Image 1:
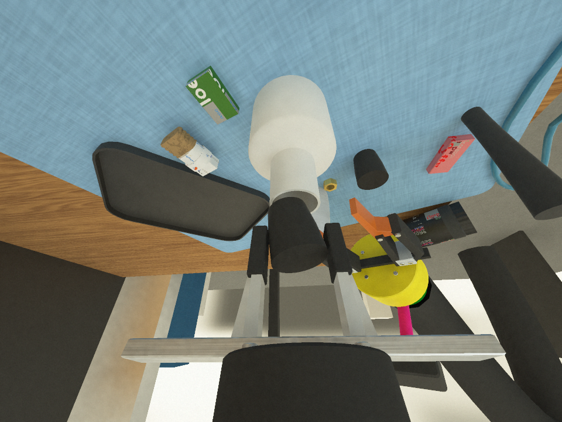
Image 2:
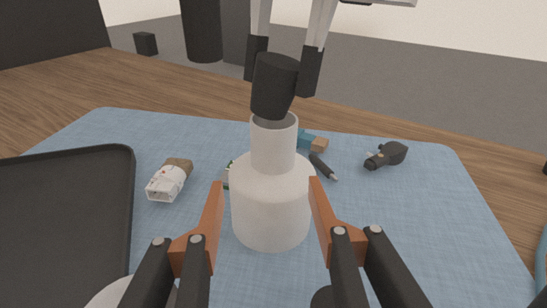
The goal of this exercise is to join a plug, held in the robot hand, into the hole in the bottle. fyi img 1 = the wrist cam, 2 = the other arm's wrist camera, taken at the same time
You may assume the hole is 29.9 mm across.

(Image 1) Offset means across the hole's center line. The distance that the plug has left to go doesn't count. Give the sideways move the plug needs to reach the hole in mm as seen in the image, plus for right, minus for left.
+5 mm

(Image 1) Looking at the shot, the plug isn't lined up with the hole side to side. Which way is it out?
Left

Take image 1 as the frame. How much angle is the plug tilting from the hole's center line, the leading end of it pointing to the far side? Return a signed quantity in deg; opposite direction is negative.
+8

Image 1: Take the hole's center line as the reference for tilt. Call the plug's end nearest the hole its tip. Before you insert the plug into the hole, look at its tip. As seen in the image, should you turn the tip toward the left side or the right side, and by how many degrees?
The right side, 10 degrees
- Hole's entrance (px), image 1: (294, 205)
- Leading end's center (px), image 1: (287, 210)
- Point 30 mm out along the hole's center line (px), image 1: (297, 248)
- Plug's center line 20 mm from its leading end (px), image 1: (293, 236)
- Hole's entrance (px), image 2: (274, 118)
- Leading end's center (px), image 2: (267, 111)
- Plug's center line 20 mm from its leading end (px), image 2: (275, 83)
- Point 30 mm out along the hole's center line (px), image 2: (275, 75)
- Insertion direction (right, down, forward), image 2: [-0.03, 0.82, 0.57]
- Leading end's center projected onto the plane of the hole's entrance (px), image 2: (267, 116)
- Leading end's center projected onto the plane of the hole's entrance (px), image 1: (286, 205)
